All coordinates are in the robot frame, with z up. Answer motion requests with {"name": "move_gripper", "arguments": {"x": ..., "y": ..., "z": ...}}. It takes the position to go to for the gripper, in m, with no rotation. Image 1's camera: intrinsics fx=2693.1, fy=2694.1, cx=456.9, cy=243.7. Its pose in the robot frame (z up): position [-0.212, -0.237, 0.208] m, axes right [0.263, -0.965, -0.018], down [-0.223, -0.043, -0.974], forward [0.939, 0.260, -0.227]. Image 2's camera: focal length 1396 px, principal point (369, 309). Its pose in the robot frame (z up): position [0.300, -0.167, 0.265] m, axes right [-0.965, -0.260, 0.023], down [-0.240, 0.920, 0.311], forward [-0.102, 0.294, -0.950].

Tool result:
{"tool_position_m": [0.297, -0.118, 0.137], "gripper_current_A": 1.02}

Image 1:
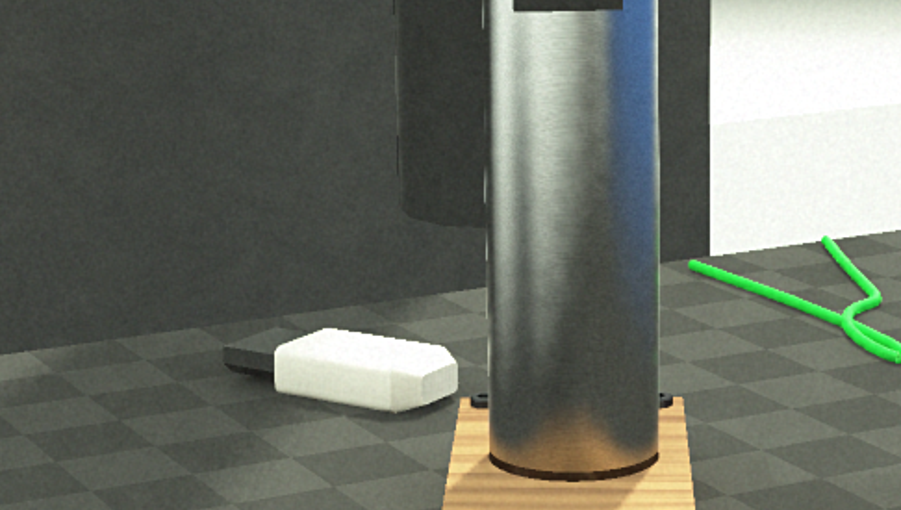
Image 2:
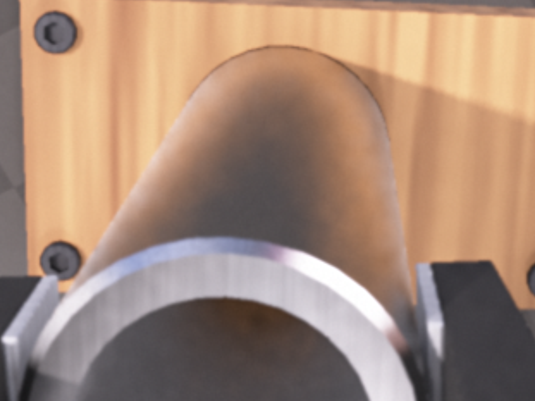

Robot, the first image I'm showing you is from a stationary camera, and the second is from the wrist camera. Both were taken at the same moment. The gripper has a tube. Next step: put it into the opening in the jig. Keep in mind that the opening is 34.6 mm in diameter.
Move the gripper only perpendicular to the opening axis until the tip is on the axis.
{"name": "move_gripper", "arguments": {"x": 0.297, "y": -0.118, "z": 0.137}}
